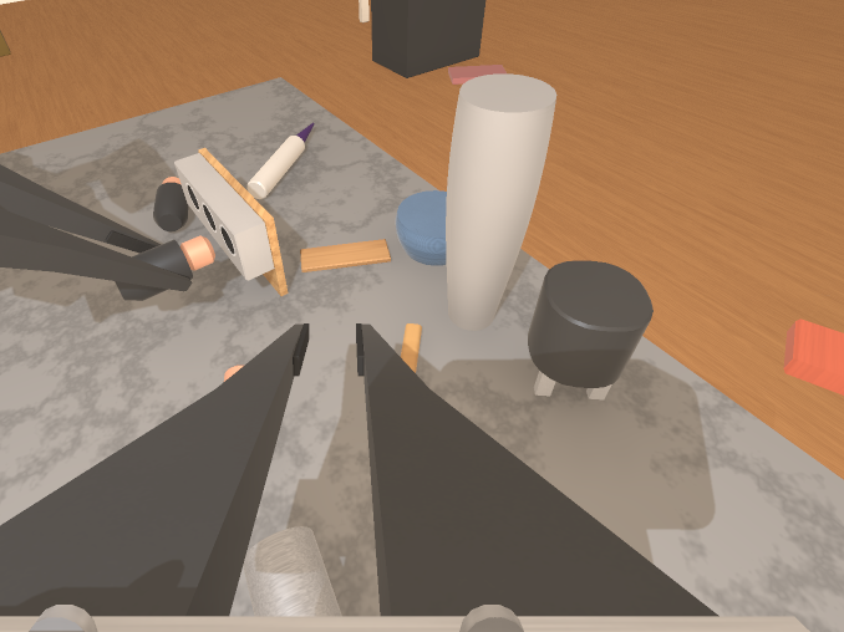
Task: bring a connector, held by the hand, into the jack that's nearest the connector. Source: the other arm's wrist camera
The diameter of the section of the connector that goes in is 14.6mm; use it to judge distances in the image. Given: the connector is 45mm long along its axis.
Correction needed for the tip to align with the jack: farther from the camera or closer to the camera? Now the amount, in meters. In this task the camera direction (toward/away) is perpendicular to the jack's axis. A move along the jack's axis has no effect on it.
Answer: Unclear from this view: probably between 0.0070 m closer and 0.0070 m farther. A closer look or another angle would help.
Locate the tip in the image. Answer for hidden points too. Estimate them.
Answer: (210, 247)
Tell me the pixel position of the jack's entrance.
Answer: (227, 240)
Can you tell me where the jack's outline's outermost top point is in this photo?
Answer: (221, 226)
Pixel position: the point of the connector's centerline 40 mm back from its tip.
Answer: (129, 282)
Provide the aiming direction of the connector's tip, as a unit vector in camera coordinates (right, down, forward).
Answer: [0.82, -0.41, 0.40]
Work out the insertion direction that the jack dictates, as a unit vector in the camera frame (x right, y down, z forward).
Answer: [0.83, -0.41, 0.39]
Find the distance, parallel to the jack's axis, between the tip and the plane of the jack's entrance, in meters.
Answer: 0.0090 m
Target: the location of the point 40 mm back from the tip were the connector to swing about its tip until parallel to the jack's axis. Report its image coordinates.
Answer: (129, 281)
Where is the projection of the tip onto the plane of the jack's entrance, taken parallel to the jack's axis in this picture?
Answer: (227, 240)
